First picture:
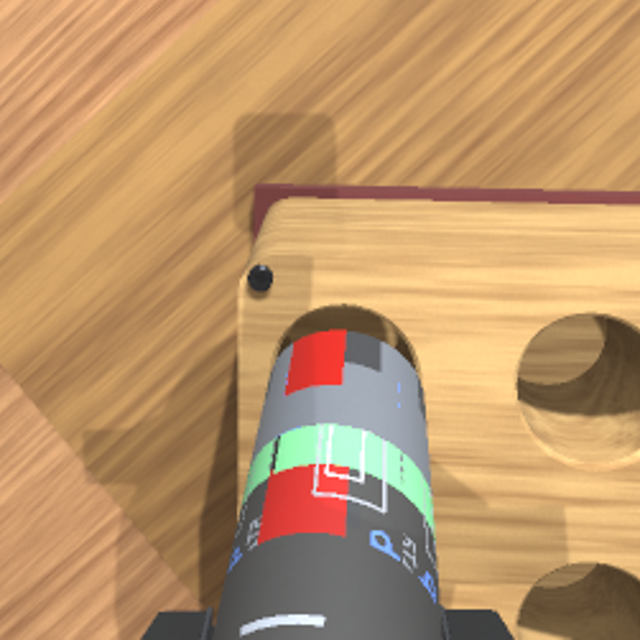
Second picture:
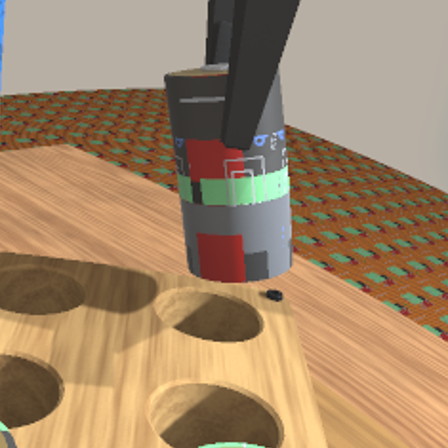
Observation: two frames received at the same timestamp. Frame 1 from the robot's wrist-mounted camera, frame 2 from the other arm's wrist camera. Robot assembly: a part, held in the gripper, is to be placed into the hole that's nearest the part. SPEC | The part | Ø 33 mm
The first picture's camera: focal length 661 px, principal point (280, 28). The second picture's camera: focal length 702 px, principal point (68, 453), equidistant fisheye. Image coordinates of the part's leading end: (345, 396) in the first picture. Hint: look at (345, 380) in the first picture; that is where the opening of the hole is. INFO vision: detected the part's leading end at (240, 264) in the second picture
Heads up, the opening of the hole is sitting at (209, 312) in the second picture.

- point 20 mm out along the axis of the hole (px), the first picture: (346, 430)
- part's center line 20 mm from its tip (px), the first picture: (339, 481)
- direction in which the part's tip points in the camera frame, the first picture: [0.15, -0.25, 0.96]
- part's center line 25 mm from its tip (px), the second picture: (233, 187)
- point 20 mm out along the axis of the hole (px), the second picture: (220, 257)
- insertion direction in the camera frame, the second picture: [-0.08, 0.76, 0.65]
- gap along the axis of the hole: 18.7 mm
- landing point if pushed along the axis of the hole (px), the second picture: (228, 315)
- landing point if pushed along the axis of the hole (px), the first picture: (344, 353)
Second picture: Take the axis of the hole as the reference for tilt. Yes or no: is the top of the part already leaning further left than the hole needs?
yes
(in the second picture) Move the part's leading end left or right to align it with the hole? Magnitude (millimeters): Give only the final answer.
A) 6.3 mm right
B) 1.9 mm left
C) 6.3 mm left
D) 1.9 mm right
C
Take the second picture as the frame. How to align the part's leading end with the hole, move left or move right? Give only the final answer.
left
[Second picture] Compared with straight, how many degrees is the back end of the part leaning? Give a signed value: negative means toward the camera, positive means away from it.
+2°
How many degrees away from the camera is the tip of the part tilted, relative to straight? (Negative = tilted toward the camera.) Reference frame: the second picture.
-2°
